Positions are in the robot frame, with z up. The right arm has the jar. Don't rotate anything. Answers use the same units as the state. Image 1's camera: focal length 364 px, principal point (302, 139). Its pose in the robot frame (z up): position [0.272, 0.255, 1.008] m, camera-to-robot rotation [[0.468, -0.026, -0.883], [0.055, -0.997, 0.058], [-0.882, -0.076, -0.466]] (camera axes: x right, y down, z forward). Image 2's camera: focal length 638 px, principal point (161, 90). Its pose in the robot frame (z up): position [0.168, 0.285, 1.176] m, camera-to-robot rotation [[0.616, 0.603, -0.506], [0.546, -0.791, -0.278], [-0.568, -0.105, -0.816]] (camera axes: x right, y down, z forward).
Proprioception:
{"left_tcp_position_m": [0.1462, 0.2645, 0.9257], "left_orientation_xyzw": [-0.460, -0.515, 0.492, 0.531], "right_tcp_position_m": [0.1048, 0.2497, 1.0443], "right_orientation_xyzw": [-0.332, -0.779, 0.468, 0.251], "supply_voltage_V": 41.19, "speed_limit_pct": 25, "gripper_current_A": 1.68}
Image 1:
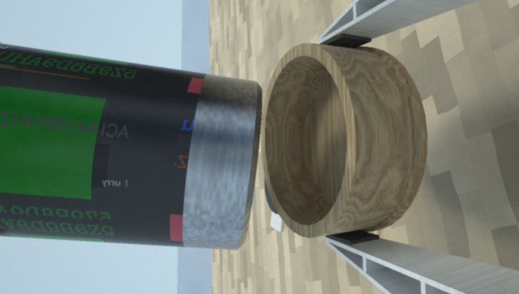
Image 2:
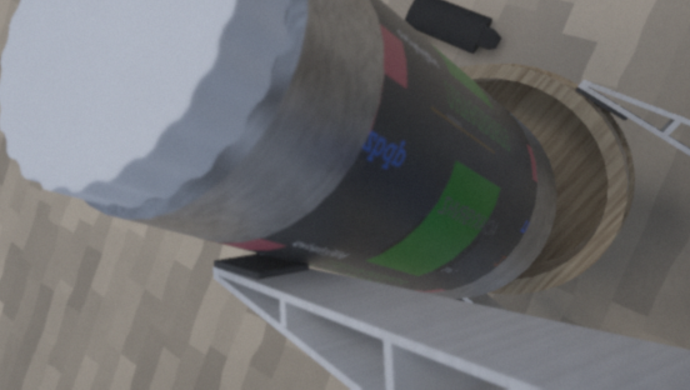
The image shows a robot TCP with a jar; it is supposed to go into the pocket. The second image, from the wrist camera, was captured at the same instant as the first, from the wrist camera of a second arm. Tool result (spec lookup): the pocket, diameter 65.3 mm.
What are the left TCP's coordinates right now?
[0.1462, 0.2645, 0.9257]
